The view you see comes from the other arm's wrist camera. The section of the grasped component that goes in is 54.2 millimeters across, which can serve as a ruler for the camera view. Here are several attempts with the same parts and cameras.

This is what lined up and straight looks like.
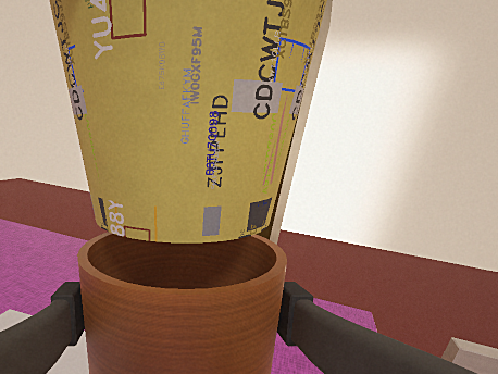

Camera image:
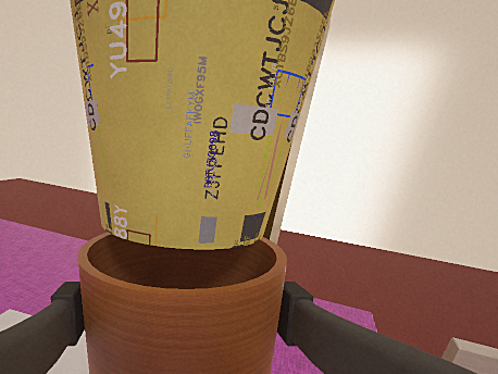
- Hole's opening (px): [180, 248]
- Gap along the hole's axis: 6.6 mm
